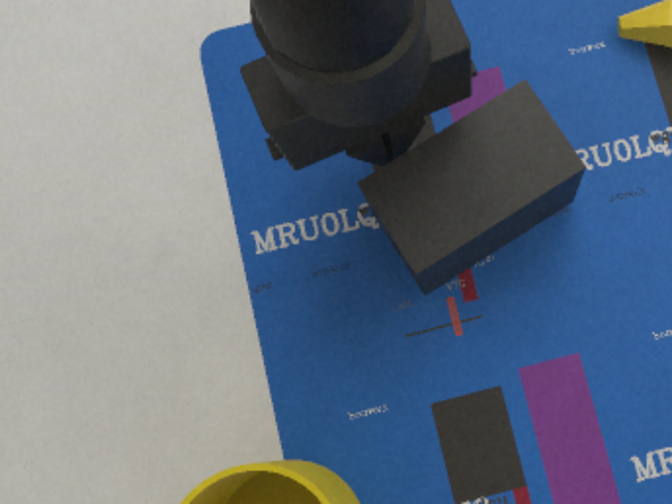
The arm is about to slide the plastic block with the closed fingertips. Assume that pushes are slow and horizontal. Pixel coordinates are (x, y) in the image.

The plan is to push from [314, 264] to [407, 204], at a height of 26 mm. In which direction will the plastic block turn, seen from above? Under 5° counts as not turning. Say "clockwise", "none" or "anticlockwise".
clockwise

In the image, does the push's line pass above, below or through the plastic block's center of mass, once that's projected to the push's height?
Above it

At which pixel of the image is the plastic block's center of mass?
[472, 192]

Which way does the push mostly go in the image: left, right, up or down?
right
